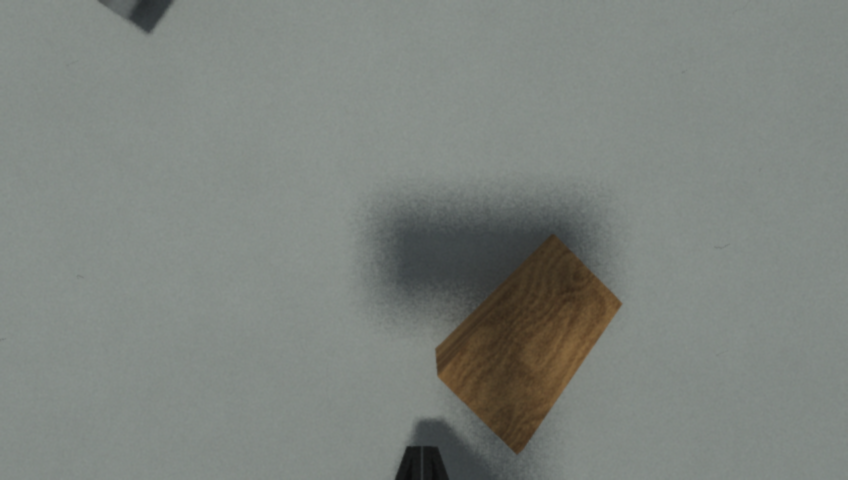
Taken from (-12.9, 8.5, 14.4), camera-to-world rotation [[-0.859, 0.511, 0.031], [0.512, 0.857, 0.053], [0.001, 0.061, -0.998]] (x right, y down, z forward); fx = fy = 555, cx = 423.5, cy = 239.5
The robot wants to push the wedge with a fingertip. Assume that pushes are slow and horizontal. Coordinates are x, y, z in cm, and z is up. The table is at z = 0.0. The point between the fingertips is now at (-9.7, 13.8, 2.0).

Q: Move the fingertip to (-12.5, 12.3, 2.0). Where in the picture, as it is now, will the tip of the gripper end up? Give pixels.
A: (493, 356)

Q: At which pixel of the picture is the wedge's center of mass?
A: (516, 348)

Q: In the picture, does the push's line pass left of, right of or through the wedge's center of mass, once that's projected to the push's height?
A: Left of it

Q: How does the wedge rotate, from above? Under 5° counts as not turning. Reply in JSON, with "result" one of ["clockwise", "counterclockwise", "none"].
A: {"result": "clockwise"}
